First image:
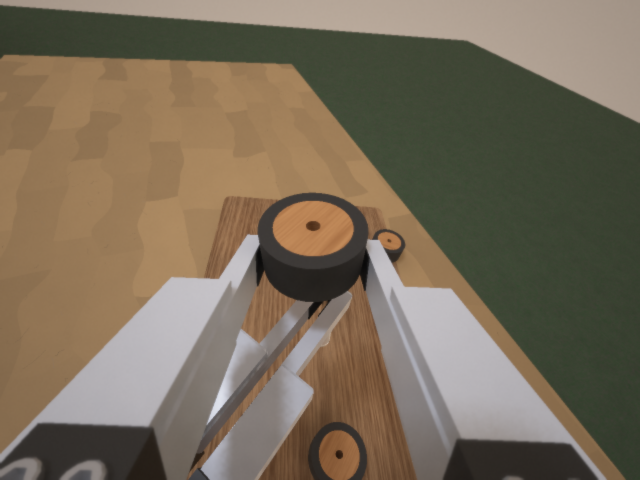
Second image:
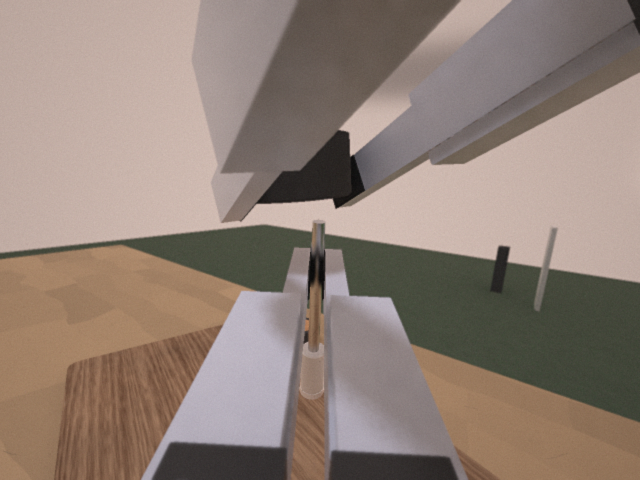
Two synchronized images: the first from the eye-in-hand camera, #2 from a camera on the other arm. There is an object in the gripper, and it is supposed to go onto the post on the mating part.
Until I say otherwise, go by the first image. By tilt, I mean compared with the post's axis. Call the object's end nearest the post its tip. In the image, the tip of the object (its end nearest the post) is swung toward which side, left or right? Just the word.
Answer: right
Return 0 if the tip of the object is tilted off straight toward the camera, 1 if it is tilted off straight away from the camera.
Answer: 0
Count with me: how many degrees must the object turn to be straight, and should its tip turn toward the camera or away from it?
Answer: 9.0 degrees, away from the camera.
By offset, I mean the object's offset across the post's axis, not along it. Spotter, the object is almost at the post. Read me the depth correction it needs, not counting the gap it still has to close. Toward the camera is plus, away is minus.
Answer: +4 mm
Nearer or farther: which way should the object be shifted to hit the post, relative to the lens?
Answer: Nearer
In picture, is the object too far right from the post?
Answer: No
